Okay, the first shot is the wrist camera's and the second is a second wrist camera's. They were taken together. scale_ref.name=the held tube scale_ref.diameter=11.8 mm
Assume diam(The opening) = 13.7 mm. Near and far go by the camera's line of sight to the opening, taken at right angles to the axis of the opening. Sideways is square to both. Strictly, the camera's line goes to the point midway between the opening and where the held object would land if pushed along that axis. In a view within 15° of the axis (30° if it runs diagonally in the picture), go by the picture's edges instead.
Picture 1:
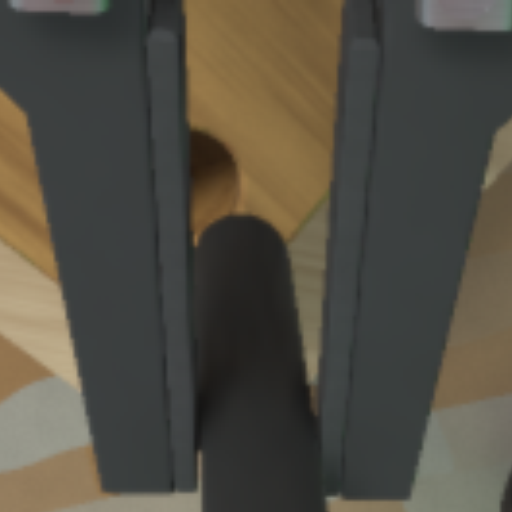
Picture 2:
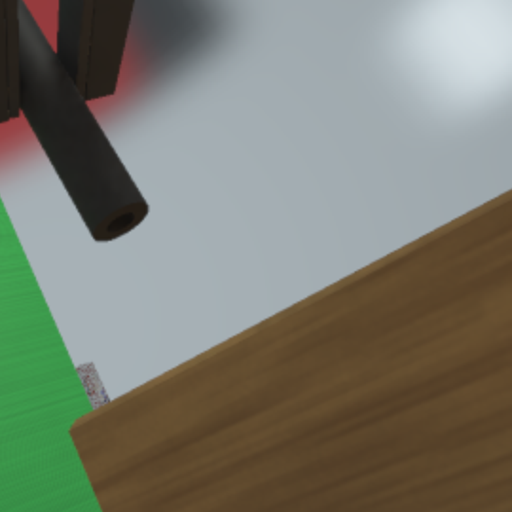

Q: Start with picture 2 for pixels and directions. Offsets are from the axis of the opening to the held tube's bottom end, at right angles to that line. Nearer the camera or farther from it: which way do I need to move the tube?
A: Farther from it.

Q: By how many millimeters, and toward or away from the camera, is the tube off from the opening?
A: 7.1 mm toward the camera.

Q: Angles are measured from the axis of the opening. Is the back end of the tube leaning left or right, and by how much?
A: Left, 2.8°

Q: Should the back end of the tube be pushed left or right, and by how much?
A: Right, 2.8°

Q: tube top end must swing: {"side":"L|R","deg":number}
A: {"side":"R","deg":2.8}

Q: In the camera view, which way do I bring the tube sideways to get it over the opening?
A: To the right
